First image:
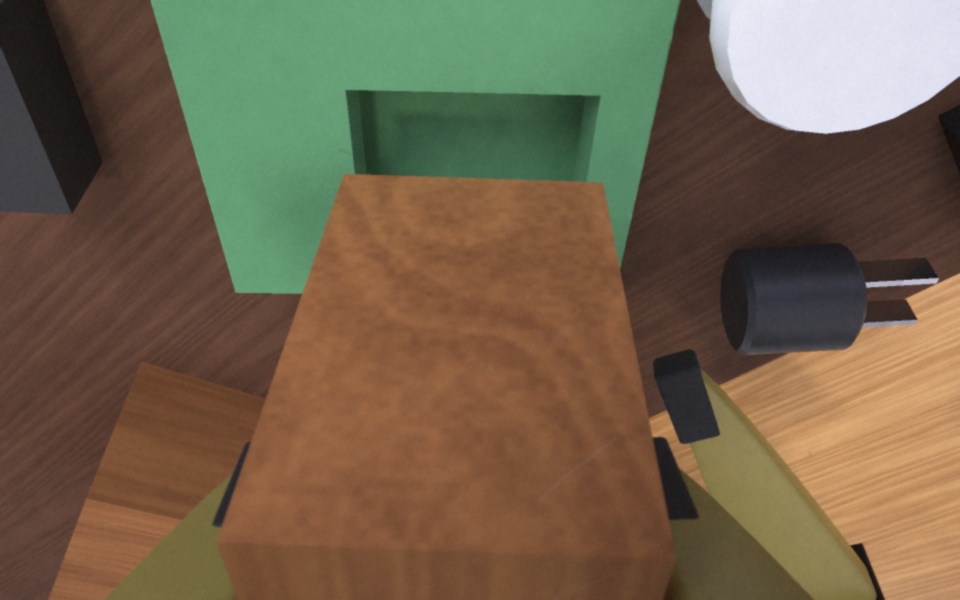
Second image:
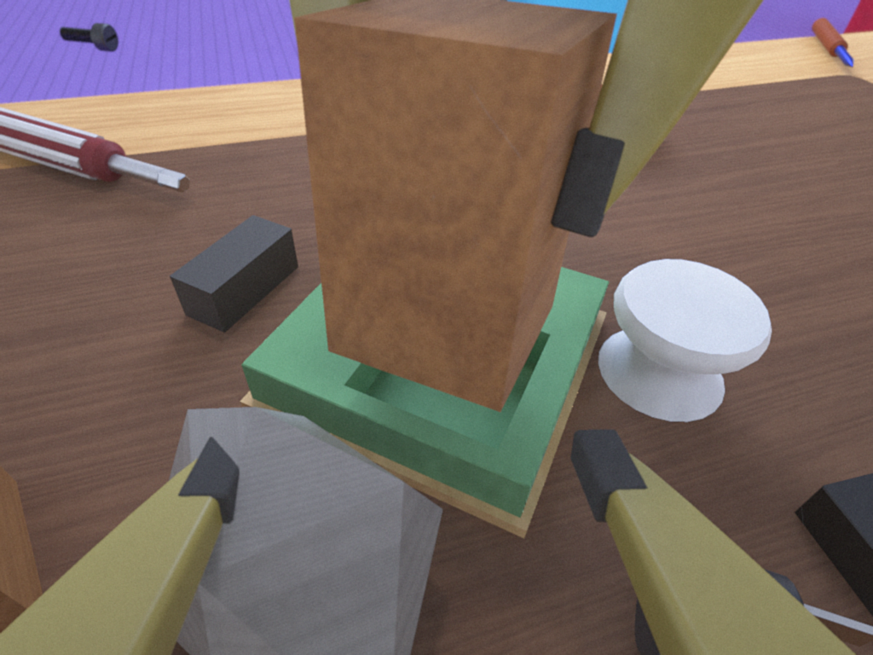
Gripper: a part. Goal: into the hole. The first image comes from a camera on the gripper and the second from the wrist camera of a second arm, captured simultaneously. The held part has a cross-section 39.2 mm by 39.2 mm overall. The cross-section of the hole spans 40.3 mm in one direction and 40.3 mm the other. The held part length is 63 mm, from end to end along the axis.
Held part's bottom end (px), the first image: (471, 280)
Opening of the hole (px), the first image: (471, 194)
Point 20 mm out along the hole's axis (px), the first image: (471, 272)
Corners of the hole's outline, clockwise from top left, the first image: (345, 89), (600, 95), (570, 278), (365, 275)
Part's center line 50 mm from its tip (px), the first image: (454, 546)
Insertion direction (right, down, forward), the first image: [-0.01, -0.71, 0.70]
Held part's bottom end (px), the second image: (447, 327)
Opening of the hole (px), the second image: (452, 358)
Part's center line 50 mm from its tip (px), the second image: (464, 100)
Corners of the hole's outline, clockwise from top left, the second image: (417, 289), (550, 334), (498, 449), (343, 385)
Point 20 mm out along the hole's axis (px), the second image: (457, 300)
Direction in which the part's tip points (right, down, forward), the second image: [-0.04, 0.78, 0.62]
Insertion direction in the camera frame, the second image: [-0.03, 0.70, 0.71]
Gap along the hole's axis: 16 mm
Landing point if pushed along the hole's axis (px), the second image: (444, 373)
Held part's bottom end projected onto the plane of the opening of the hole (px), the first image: (471, 218)
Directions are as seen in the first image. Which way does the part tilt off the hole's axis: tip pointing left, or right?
Right
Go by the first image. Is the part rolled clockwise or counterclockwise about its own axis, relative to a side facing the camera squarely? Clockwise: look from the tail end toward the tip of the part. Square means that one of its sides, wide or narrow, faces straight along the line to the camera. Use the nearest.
Counterclockwise
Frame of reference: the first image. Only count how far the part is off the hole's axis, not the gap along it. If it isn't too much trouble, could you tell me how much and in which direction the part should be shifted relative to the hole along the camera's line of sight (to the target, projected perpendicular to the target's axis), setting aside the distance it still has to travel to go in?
6 mm toward the camera
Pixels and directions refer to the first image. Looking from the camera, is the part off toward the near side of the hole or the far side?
Far side
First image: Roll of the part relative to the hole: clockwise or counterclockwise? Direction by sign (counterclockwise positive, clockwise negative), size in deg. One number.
1
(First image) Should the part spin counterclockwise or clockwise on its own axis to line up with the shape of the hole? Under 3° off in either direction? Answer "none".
none
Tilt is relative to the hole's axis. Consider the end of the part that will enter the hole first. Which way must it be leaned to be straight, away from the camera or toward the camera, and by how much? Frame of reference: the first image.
Toward the camera, 6°
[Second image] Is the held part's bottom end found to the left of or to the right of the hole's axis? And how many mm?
Left, 2 mm
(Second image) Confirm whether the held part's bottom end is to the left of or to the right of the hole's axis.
Left
